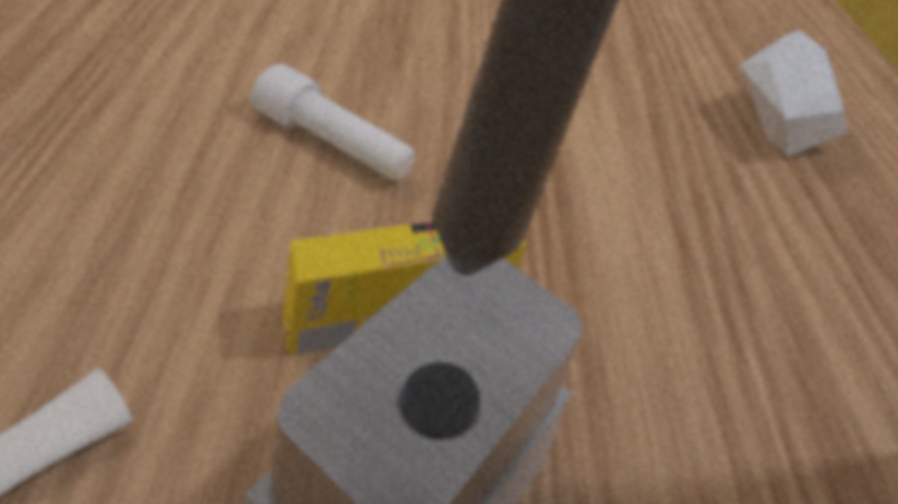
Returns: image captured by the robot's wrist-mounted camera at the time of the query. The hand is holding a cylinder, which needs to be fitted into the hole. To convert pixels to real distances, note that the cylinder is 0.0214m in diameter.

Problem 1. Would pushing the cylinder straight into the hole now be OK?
Not yet. Tilt the cylinder's upper end 4° left, pivoting on its leading end. Move the cylinder 2.6 mm right and 4.4 mm away from the camera. Then slide it straight in.
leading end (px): [465, 260]
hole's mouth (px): [441, 396]
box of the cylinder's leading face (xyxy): [447, 246, 483, 275]
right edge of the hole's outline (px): [480, 405]
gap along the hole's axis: 53.9 mm
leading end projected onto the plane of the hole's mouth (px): [427, 409]
